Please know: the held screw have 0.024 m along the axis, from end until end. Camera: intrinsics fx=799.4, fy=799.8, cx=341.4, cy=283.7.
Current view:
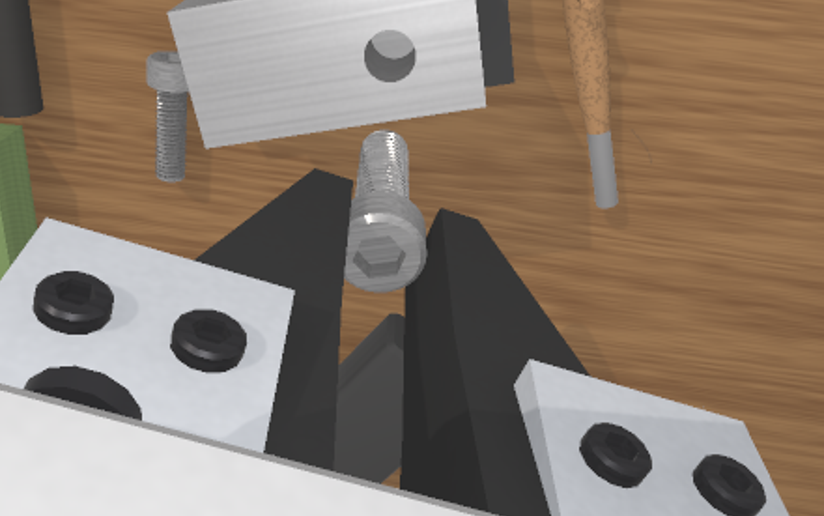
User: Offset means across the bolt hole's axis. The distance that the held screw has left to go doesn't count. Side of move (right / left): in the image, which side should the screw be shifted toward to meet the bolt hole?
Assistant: Left
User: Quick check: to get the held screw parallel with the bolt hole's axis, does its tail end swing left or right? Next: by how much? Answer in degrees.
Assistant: Left, 3°
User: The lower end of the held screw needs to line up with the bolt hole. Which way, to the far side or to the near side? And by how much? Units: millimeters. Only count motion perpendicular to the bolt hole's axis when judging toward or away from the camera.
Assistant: Near side, 6.8 mm
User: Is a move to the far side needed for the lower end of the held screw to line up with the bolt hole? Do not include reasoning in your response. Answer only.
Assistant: No
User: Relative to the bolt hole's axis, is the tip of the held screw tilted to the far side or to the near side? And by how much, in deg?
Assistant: Near side, 5°
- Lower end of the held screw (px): [384, 151]
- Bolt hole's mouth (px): [389, 56]
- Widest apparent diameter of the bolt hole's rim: 53 px
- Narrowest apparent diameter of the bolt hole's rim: 52 px
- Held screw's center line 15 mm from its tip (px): [381, 211]
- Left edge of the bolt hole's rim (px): [364, 52]
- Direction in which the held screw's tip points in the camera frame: [0.06, -0.57, 0.82]
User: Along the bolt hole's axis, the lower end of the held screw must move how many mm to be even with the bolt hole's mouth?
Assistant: Unclear from nearly end-on: about 8 to 21 mm. A look from the side would help.
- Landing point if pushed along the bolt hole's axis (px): [391, 105]
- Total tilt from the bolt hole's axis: 5°
